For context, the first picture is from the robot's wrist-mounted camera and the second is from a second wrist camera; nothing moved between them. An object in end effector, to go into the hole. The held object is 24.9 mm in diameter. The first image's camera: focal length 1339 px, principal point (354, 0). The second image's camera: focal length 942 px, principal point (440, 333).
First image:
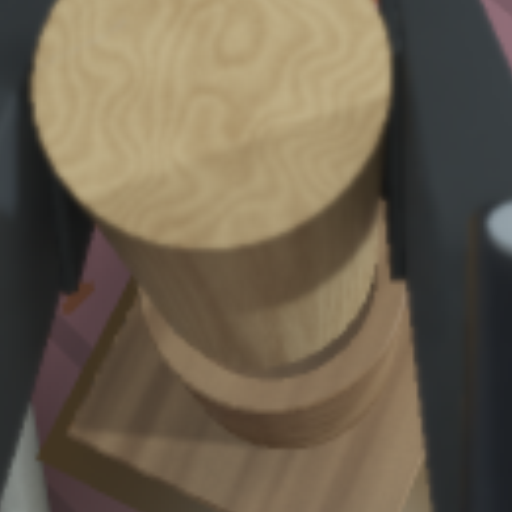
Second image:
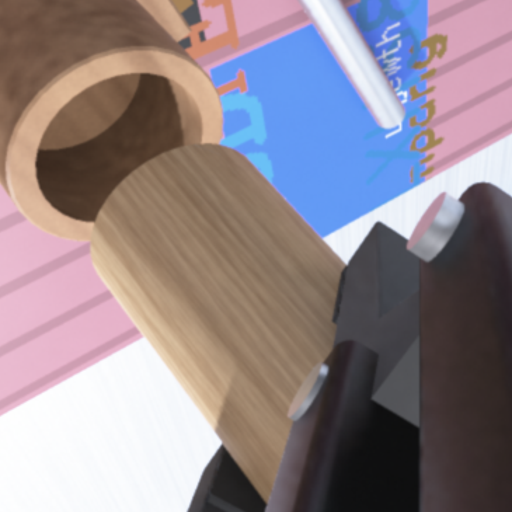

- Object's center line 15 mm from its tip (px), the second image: (240, 294)
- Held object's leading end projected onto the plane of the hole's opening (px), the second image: (117, 147)
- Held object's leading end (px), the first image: (260, 248)
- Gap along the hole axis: 17.7 mm
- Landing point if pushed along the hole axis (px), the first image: (269, 282)
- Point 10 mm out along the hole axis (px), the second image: (157, 192)
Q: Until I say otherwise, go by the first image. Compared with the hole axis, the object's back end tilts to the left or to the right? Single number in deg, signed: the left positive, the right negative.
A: 0
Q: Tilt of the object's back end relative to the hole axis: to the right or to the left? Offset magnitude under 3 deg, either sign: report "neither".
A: neither
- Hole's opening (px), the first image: (272, 272)
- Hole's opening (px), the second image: (123, 151)
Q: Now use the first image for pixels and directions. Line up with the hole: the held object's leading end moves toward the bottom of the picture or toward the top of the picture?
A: Up
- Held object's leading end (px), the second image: (180, 223)
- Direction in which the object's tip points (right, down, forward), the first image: [0.00, 0.40, 0.92]
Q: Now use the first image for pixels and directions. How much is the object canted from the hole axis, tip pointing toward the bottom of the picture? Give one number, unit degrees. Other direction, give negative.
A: 0
